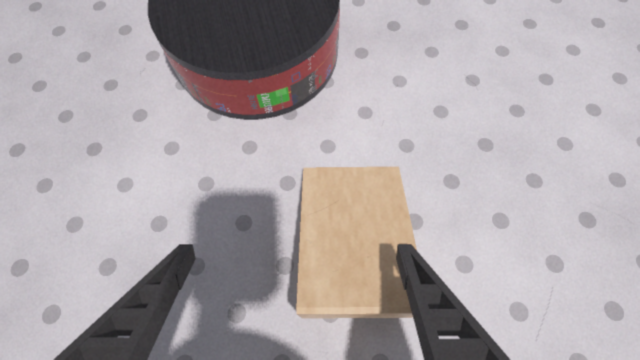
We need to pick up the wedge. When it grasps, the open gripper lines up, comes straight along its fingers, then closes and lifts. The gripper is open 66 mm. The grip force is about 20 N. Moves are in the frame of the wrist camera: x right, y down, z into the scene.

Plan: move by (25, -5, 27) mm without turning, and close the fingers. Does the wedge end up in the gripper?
Yes
